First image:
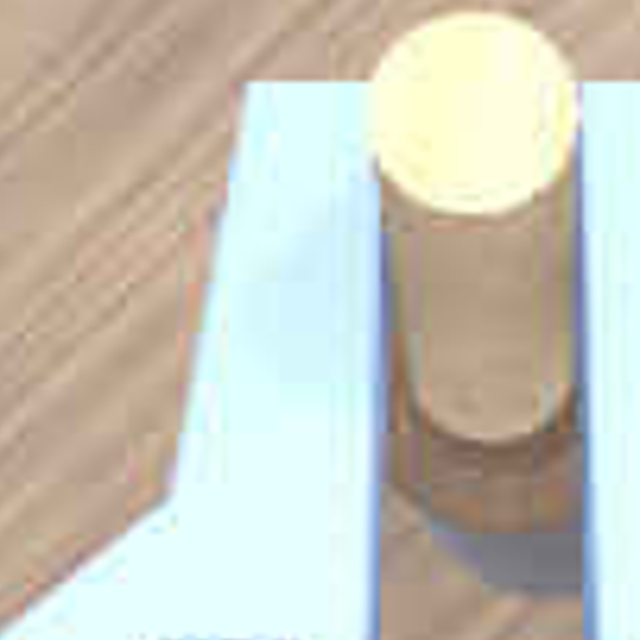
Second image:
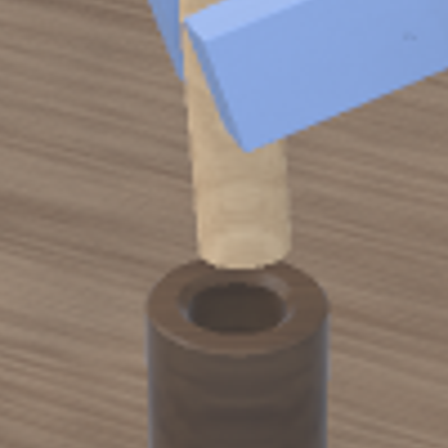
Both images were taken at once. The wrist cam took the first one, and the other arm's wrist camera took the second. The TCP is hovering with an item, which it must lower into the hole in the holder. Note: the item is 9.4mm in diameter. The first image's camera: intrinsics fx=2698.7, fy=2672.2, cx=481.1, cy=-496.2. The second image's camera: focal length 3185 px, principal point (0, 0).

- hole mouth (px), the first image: (505, 366)
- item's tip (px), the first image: (491, 357)
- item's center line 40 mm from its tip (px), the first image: (472, 113)
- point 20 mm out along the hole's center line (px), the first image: (457, 278)
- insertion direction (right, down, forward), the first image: [0.13, 0.51, 0.85]
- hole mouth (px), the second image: (237, 301)
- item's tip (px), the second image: (245, 247)
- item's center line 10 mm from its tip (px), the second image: (238, 158)
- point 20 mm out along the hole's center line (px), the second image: (236, 131)
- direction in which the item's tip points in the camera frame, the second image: [0.10, 0.93, 0.36]
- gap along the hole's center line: 6.2 mm
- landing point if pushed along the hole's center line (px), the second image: (245, 299)
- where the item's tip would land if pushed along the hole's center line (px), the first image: (505, 382)

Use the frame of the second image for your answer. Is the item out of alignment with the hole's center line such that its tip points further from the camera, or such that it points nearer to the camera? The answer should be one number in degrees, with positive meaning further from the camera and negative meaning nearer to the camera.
-5

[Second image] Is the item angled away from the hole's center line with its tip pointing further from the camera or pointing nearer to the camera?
nearer

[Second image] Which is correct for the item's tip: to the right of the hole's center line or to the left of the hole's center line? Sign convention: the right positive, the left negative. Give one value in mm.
0.9

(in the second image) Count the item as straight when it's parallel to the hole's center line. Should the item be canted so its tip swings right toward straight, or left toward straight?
Left

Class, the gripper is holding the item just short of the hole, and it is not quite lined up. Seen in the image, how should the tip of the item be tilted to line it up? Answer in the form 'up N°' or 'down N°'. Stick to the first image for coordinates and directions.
up 2°

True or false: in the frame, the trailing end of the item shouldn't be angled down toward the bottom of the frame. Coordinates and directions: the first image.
False
